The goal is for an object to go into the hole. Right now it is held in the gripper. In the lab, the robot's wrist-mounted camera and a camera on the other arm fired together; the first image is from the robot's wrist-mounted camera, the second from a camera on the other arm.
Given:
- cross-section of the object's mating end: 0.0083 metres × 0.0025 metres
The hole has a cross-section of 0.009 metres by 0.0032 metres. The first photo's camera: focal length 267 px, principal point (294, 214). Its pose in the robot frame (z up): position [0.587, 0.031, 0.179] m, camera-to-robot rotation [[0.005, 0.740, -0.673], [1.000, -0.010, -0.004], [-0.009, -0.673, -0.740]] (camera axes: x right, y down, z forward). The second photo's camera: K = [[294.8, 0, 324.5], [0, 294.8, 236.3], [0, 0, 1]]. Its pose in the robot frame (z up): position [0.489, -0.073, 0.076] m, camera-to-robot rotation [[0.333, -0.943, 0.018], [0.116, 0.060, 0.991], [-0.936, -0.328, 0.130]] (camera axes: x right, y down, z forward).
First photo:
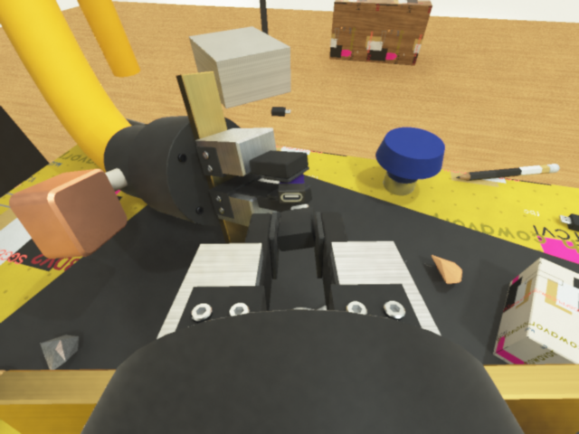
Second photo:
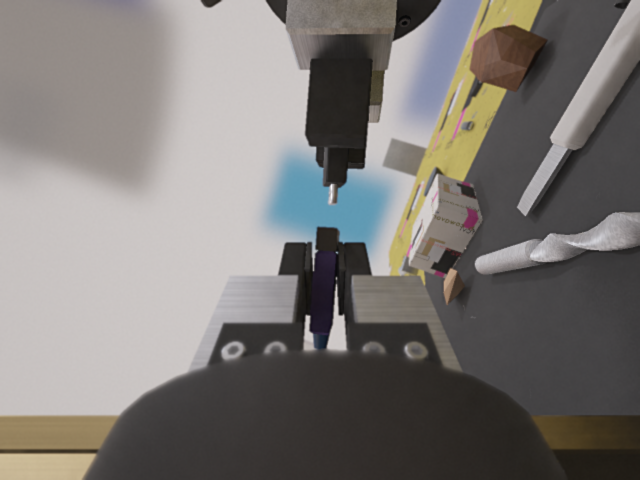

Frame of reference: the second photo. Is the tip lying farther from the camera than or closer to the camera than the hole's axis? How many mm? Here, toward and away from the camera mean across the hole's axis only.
farther, 4 mm

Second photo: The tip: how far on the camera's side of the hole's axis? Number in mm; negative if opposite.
-4

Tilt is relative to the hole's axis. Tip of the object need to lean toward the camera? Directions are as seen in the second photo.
Yes

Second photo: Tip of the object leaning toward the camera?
No

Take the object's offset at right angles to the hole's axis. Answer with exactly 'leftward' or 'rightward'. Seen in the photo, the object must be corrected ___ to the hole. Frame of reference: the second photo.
leftward

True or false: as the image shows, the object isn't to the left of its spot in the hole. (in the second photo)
True

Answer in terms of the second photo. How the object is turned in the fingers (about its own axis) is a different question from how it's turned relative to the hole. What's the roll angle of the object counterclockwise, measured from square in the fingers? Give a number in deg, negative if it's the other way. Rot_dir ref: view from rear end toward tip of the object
+12

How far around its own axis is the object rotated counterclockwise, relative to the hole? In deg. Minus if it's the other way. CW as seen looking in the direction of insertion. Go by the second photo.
+13
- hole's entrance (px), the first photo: (291, 197)
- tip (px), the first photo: (299, 207)
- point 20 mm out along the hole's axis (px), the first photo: (291, 220)
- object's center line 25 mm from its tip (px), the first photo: (295, 241)
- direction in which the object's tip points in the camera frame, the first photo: [0.08, -0.53, 0.84]
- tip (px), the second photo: (332, 204)
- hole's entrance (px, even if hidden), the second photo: (329, 228)
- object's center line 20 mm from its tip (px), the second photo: (336, 149)
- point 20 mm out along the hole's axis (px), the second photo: (333, 172)
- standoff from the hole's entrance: 9 mm
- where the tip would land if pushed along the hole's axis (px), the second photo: (330, 229)
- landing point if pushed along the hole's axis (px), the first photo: (299, 197)

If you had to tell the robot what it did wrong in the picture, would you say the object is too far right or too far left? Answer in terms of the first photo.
I'd say it's too far right.

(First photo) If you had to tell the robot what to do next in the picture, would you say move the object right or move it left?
I'd say move it left.
